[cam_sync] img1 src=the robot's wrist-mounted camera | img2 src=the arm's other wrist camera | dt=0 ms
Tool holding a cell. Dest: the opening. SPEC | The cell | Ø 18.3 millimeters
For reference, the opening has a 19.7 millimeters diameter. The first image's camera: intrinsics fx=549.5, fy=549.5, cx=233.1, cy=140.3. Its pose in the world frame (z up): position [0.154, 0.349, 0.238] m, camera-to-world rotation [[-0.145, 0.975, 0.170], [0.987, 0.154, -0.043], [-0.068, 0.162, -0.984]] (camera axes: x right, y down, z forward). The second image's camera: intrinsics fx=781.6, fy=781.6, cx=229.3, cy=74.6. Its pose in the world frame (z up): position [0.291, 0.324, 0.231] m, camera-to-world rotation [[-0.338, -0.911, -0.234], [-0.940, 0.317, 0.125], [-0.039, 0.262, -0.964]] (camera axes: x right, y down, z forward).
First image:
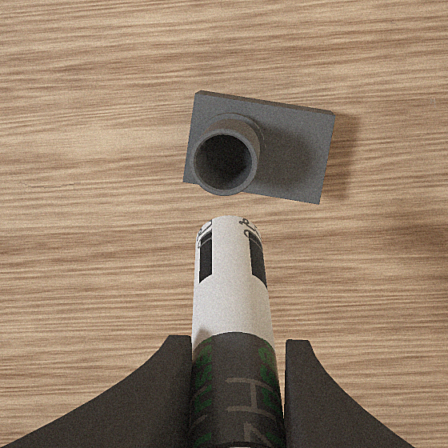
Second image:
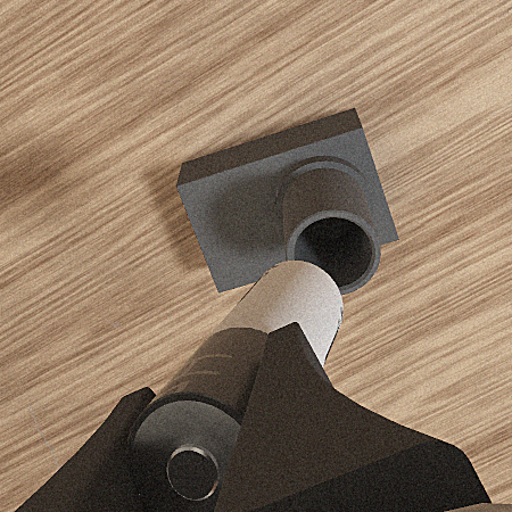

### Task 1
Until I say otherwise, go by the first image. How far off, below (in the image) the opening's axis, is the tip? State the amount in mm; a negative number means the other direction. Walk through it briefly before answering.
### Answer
Tip at [228, 241], opening at [223, 162]
Gap along the axis ≈ 40.2 mm
Pushed straight in, it lands at [237, 202]
Its miss has a component of 39.1 px toward the bottom of the picture
Scale that way ≈ 2.79 px/mm
Offset = 39.1 / 2.79 = 14.0 mm
Answer: +14.0

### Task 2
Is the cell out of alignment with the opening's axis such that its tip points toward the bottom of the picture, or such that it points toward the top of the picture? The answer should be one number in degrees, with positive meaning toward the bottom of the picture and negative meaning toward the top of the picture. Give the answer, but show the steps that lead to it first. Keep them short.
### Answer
Tip at [228, 241]
50 mm back along its center line: [235, 400]
If it were straight, that would be at [208, 331]
The difference has a component of 75.7 px toward the bottom of the picture
At about 4.75 px/mm, that's 75.7 / 4.75 = 15.9 mm
Its back end leans asin(15.9 / 50) = 19° that way, so its tip points toward the top of the picture
Answer: -19
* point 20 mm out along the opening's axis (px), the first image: [218, 175]
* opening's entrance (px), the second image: [333, 254]
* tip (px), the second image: [297, 305]
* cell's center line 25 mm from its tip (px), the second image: [269, 350]
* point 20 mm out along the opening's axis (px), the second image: [340, 296]
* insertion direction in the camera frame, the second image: [0.04, -0.26, 0.96]
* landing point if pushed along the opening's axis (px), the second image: [290, 217]
